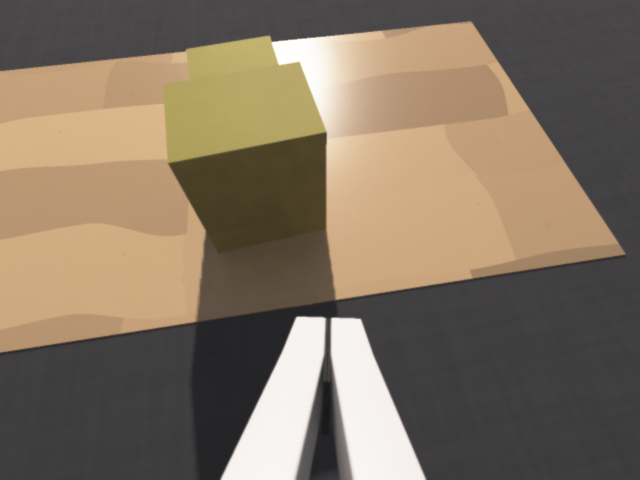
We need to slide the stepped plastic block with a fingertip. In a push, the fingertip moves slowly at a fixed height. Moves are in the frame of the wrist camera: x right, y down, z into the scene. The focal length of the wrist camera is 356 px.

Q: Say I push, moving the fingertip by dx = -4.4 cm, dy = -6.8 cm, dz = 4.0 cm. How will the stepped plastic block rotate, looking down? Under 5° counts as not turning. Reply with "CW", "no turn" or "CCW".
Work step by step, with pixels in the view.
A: The push goes from (327, 341) to (218, 147).
In the view, it goes mostly up.
The center of mass is at (249, 137). Projected to the push's height, it's at (240, 100).
The push's line passes left of the center of mass.
Pushing up, left of the center of mass, turns it clockwise.
Answer: CW
